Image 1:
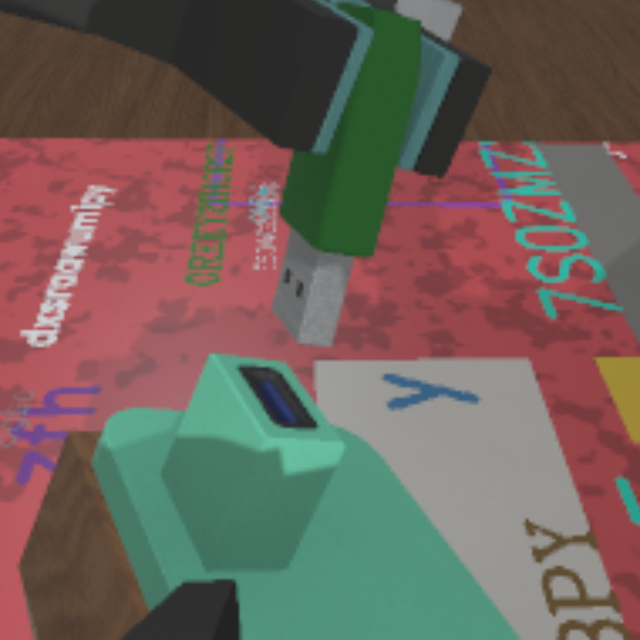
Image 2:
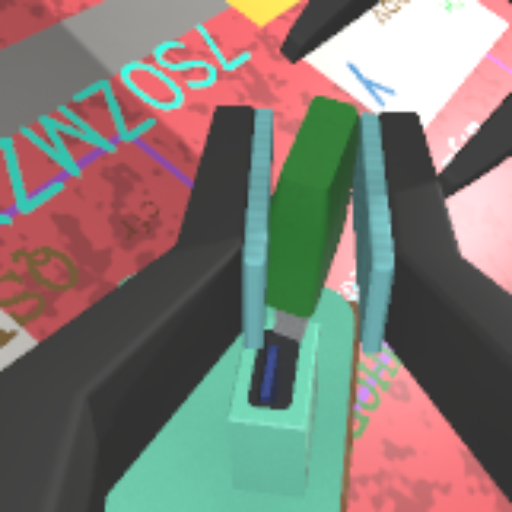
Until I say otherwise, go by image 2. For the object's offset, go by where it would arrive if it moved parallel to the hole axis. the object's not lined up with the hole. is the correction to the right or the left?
to the left
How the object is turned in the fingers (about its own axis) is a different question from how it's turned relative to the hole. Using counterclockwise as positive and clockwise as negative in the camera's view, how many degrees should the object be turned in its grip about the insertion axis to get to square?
+17°
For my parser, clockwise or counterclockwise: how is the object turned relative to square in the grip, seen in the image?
clockwise
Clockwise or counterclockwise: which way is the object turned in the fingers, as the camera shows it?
clockwise
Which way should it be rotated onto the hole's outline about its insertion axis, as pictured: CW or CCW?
CCW
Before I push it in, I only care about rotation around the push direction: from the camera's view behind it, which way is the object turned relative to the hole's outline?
Clockwise
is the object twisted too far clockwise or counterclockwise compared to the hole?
clockwise
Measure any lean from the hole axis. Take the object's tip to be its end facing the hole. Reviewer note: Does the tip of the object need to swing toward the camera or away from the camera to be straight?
The tip needs to swing 10° toward the camera.
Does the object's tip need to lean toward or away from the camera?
It needs to lean toward the camera.
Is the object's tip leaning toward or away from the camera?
It's leaning away from the camera.
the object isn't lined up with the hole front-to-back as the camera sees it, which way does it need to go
forward, toward the camera
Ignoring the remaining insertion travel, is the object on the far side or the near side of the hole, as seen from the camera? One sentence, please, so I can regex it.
It is on the far side.
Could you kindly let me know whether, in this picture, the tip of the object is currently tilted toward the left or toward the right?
The tip is tilted toward the left.
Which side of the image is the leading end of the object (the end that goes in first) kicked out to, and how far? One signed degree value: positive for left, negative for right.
3°
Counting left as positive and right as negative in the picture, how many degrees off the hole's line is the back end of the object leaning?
-3°
